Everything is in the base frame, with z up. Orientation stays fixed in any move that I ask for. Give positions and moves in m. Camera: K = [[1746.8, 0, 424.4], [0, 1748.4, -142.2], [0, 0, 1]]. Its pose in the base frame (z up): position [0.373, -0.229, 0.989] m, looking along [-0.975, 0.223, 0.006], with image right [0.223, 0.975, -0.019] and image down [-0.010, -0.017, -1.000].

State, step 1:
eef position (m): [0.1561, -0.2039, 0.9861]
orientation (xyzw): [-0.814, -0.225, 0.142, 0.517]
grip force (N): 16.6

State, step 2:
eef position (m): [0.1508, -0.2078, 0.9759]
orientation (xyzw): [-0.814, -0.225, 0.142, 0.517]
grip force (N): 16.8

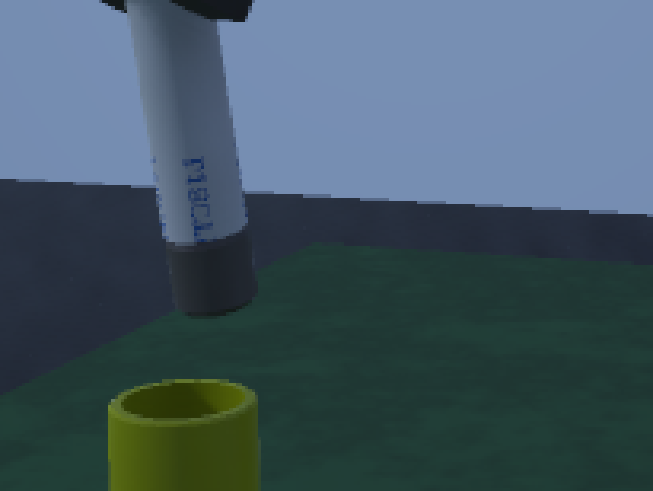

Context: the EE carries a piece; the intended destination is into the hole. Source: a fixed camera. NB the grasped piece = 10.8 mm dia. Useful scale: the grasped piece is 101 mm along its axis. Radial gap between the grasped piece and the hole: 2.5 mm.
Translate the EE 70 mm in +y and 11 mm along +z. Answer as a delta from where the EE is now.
[0.0000, 0.0700, 0.0110]
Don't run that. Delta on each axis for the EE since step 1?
[-0.0053, -0.0039, -0.0102]
